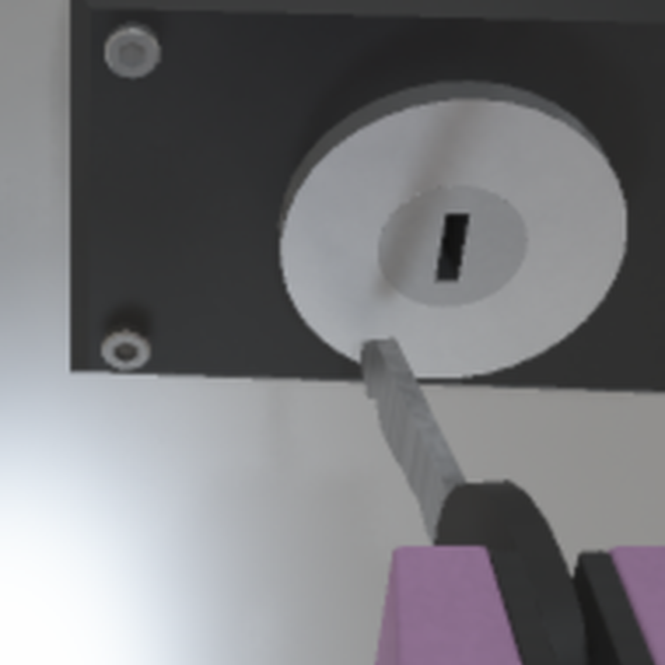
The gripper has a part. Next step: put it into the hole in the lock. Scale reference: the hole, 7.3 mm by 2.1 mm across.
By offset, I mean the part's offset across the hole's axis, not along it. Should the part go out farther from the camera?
No
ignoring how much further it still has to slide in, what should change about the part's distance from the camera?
make it closer
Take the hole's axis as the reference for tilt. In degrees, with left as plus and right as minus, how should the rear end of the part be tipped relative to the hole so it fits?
+10°
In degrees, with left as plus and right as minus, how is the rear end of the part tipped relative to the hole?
-10°
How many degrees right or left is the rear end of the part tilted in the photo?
10° right.
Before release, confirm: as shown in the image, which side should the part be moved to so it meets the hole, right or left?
Right
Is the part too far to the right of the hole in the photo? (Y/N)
N
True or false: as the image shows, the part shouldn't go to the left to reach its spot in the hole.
True
